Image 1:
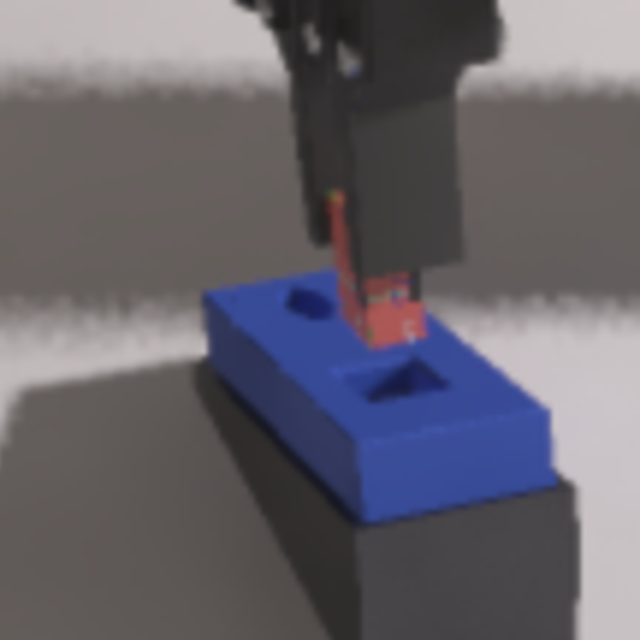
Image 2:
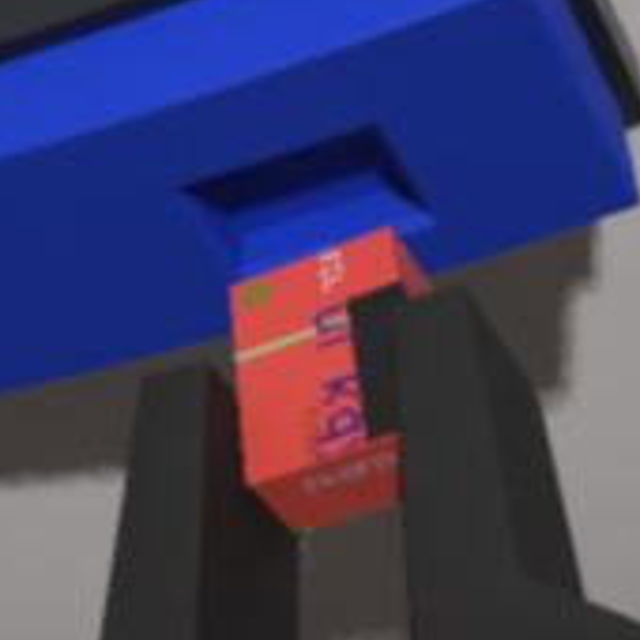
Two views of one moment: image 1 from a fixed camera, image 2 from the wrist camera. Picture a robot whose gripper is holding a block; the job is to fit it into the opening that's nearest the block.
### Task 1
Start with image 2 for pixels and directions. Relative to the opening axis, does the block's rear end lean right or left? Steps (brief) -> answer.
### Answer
Leading end at [331, 285]
20 mm back along its center line: [358, 479]
If it were straight, that would be at [336, 481]
The difference has a component of 22.3 px right
At about 13.58 px/mm, that's 22.3 / 13.58 = 1.6 mm
Its rear end leans asin(1.6 / 20) = 5° that way, so its leading end points left
=> Right
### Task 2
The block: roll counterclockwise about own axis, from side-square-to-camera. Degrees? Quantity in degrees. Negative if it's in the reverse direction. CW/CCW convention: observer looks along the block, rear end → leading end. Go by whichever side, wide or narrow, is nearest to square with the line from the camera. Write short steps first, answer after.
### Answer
Across its leading end, its midline runs from [253, 314] to [410, 255]
Square to the camera, that would run from [245, 296] to [417, 273]
So it's rolled about 20° counterclockwise
=> +20
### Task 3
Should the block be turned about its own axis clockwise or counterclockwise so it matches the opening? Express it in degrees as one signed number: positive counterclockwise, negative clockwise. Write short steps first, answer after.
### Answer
Across its leading end, its midline runs from [253, 314] to [410, 255]
Matched to the opening, that would run from [253, 313] to [411, 256]
So it's rolled about 1° counterclockwise
=> -1
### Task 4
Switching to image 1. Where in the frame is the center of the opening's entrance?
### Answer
[391, 378]
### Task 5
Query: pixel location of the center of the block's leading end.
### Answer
[383, 327]
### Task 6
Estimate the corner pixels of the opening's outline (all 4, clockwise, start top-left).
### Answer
[337, 369], [409, 356], [445, 386], [371, 400]
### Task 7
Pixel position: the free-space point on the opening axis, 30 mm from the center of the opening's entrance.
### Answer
[373, 189]
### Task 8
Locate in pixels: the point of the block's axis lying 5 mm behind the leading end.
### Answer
[380, 297]
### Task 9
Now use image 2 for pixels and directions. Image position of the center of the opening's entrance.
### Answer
[303, 208]
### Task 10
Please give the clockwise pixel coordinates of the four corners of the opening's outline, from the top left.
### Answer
[181, 194], [370, 134], [424, 219], [241, 276]
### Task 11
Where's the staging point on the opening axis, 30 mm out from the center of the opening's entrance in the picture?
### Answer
[306, 492]
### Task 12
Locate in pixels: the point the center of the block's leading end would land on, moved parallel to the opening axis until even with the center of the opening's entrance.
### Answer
[329, 209]
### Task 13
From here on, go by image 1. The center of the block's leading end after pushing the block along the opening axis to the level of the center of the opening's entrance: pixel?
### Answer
[388, 382]
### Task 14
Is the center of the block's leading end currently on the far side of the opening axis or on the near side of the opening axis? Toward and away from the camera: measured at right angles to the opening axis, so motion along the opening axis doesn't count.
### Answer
Near side
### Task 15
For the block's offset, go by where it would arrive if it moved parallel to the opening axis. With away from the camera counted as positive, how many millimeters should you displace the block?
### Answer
2.2 mm
